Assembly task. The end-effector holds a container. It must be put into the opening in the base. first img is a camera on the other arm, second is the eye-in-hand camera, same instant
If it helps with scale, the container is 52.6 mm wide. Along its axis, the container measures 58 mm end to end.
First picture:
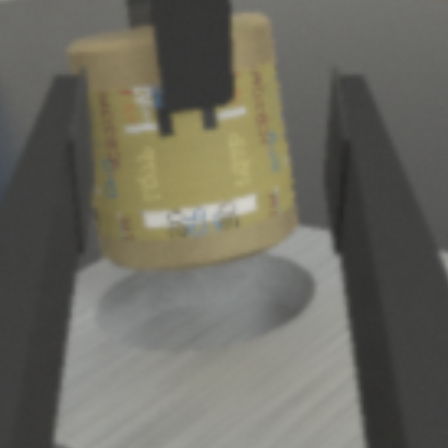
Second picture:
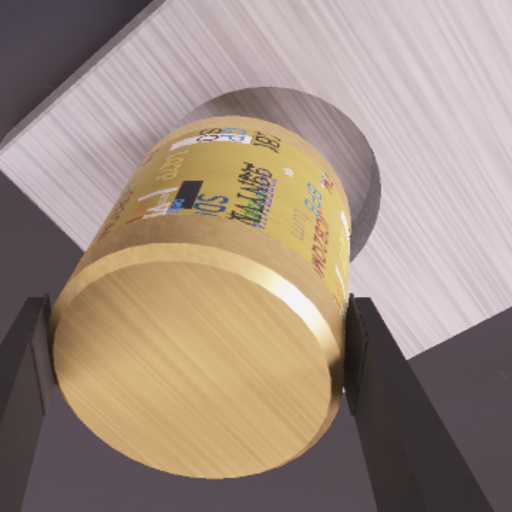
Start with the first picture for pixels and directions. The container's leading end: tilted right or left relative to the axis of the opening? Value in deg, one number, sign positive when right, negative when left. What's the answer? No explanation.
0.4

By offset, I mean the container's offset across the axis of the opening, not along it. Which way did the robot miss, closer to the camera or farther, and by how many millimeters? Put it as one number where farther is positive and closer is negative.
+6.4 mm

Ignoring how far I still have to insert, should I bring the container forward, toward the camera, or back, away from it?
I should bring it forward.

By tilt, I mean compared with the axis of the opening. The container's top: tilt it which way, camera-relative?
Toward the camera.

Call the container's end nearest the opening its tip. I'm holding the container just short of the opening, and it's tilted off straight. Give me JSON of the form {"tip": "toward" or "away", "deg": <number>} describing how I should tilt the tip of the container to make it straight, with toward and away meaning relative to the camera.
{"tip": "away", "deg": 7.9}

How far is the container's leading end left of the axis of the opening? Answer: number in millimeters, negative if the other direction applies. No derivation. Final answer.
-0.9

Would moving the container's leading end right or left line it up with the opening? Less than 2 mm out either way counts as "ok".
ok

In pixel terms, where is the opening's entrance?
(205, 296)

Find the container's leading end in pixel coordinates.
(200, 242)

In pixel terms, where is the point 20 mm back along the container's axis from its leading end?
(189, 170)

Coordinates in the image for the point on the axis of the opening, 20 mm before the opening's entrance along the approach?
(194, 227)

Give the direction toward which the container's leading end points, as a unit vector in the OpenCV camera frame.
[0.15, 0.97, 0.18]

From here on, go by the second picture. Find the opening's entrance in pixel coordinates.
(261, 204)

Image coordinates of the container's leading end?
(236, 223)

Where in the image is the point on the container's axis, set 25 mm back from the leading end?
(219, 280)

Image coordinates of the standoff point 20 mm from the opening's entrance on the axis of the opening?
(263, 246)

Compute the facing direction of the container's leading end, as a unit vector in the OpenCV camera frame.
[0.19, -0.62, 0.76]

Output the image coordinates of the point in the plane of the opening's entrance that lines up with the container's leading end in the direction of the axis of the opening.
(237, 198)

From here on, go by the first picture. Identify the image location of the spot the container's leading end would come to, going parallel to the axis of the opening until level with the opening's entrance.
(206, 286)

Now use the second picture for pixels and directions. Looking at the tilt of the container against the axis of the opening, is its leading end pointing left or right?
Right

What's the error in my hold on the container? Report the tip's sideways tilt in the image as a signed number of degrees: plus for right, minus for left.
7.9°

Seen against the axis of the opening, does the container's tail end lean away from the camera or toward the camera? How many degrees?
Toward, 1.0 deg
